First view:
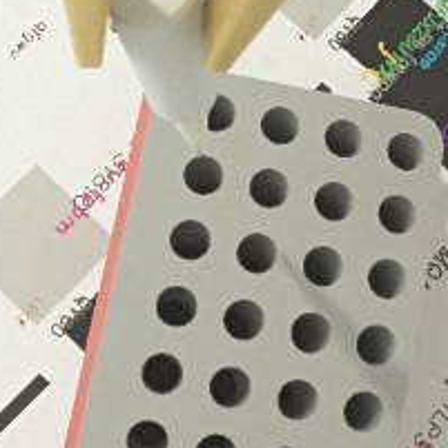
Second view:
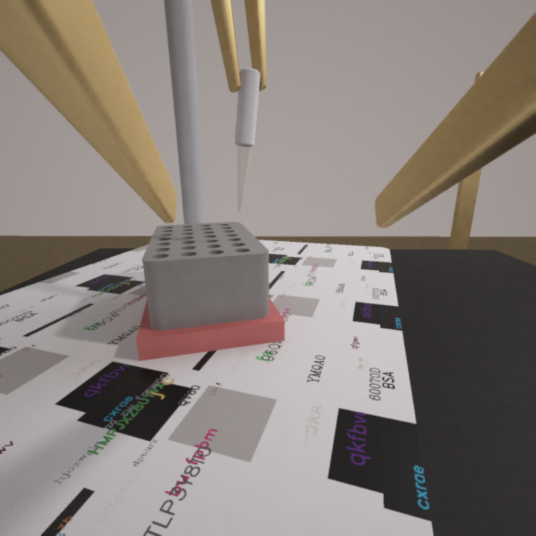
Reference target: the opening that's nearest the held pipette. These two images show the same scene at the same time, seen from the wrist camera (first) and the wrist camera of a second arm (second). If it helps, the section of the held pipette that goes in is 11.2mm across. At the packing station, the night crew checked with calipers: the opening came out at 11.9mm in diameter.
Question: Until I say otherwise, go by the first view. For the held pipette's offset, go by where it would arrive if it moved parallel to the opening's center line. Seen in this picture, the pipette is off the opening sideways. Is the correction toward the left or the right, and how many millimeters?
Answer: Toward the right, 1.9 mm

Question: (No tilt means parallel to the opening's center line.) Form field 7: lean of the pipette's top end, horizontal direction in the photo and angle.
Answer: Left, 7°

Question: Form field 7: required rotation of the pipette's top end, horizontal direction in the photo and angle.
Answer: Right, 7°

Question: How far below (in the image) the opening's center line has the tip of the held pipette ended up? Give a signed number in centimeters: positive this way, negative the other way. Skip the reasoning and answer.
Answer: -0.01

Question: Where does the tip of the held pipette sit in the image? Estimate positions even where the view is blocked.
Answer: (201, 151)

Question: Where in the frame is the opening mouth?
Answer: (203, 175)

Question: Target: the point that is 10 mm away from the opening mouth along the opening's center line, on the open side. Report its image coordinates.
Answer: (205, 166)

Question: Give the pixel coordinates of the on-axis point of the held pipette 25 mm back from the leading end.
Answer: (192, 124)

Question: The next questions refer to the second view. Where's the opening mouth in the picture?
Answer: (238, 244)

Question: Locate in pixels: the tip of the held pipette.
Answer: (239, 211)

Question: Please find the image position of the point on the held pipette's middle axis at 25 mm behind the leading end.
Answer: (241, 178)

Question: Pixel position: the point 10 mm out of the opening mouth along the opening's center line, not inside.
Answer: (237, 232)

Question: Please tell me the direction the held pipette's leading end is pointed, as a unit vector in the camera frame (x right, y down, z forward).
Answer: [-0.10, 0.97, 0.24]

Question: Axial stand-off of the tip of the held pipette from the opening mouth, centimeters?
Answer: 2.66 cm

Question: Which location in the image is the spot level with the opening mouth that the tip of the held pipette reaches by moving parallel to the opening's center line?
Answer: (240, 244)

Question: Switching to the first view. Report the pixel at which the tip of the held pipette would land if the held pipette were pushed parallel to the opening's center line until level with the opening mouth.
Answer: (197, 174)
